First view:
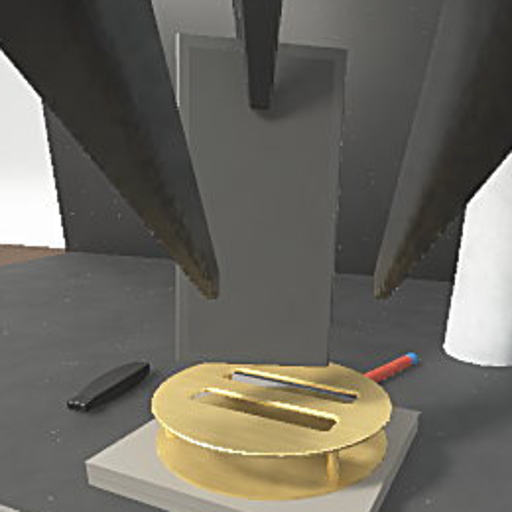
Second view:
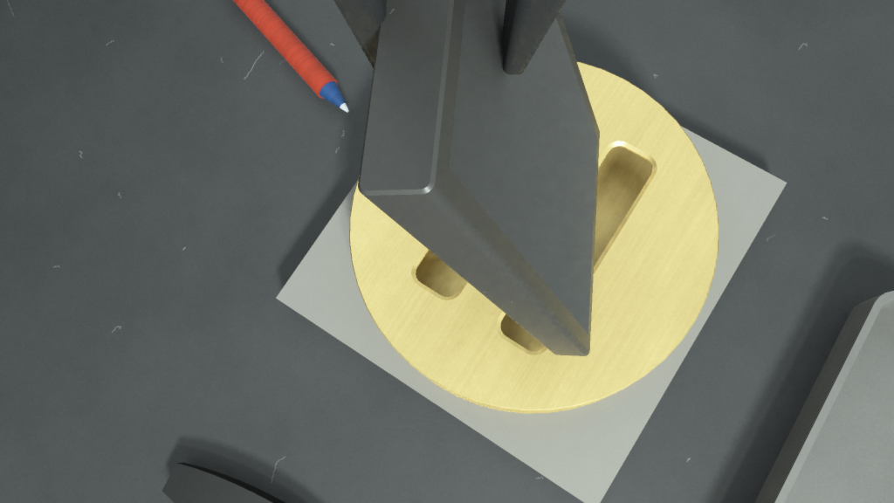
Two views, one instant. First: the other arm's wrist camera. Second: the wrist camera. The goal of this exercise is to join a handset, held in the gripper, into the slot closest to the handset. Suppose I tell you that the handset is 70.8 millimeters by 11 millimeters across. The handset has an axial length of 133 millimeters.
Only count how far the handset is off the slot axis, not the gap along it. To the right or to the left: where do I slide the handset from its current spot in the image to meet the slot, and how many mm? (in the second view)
To the right, 2.3 mm

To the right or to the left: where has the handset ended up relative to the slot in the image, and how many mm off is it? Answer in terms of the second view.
To the left, 2.3 mm

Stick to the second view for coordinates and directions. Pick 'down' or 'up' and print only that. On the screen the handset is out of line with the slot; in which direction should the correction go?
up

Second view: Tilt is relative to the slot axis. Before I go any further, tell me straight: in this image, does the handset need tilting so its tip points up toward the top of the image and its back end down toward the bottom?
Yes

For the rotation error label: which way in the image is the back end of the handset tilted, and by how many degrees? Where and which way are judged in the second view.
Left, 13.9°

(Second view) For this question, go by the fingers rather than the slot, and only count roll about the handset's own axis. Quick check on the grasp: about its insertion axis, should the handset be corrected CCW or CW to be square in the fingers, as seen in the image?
CCW

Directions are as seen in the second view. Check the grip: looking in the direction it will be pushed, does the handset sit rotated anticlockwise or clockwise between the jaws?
It sits rotated clockwise between the jaws.

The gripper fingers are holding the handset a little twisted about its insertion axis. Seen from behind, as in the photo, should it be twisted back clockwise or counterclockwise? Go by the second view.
Counterclockwise

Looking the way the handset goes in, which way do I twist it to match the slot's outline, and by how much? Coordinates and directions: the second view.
Clockwise, 28.0°

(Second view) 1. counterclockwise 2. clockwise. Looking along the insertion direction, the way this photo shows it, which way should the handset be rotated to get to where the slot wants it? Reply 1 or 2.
2
